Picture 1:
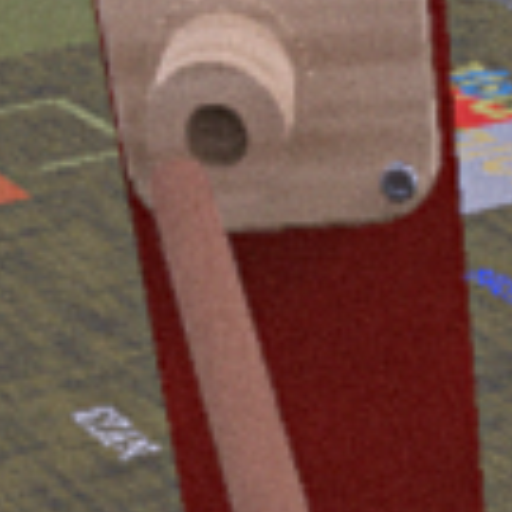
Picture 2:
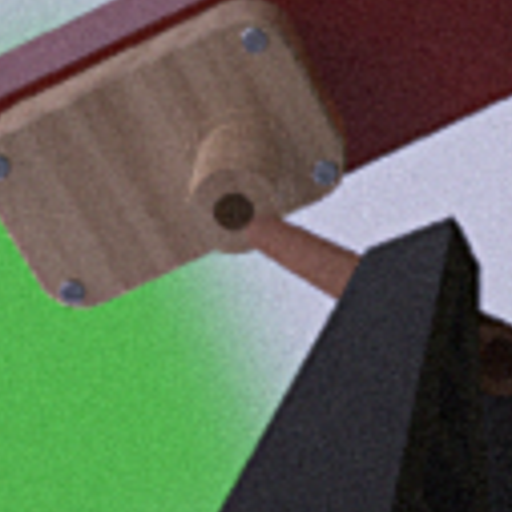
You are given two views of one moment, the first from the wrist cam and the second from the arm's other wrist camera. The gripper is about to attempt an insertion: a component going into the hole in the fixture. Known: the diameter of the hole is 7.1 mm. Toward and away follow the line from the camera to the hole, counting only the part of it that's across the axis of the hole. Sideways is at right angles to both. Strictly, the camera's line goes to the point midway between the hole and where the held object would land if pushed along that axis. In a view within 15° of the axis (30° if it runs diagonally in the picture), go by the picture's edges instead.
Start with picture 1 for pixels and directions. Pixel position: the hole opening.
(216, 136)
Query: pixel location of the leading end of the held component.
(179, 186)
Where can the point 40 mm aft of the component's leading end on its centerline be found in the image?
(244, 416)
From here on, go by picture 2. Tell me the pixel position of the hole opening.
(234, 212)
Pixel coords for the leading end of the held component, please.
(266, 233)
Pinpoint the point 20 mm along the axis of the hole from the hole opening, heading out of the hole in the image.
(228, 259)
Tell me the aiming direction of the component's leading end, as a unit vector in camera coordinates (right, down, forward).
[-0.22, 0.02, 0.97]
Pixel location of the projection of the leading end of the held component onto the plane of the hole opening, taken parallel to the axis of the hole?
(267, 223)
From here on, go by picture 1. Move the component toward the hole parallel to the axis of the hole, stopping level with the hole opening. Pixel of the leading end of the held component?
(181, 175)
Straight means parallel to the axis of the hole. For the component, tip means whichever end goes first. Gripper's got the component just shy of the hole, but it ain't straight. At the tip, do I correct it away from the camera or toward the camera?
Away
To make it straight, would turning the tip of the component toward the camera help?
No
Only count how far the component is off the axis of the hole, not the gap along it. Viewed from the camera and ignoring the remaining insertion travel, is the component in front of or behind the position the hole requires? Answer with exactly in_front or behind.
behind
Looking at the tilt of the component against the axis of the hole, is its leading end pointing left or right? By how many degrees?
left, 16°
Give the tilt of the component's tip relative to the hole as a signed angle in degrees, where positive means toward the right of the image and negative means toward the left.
-16°
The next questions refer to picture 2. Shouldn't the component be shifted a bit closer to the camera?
Yes
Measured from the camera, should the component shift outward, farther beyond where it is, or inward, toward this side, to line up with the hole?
Inward
